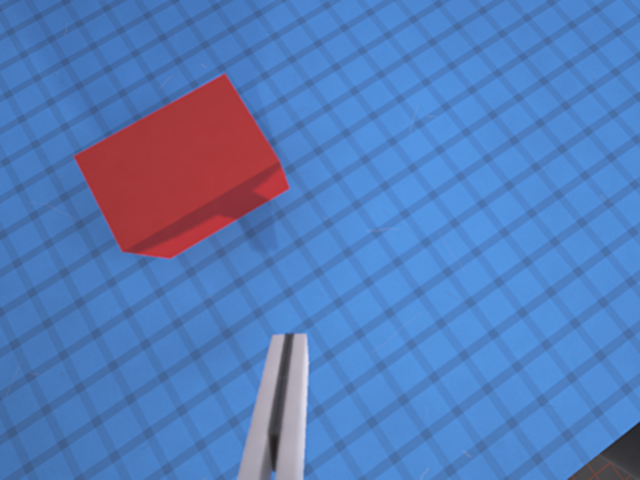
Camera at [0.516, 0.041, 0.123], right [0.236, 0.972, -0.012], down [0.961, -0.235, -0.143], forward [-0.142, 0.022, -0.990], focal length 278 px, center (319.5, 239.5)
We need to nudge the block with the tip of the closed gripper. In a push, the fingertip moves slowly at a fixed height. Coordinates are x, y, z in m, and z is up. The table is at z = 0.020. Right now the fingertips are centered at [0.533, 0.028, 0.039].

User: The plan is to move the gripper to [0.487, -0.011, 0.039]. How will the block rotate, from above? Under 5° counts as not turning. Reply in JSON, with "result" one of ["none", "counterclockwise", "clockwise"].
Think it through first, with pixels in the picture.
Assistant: The push goes from [290, 347] to [136, 226].
In the picture, it goes mostly left.
The center of mass is at [195, 174]. Projected to the push's height, it's at [185, 166].
The push's line passes below the center of mass.
Pushing left, below the center of mass, turns it clockwise.
Answer: {"result": "clockwise"}

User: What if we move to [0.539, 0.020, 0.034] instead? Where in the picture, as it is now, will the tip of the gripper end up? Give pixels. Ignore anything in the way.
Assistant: [271, 371]

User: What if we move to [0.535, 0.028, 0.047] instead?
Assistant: [289, 363]
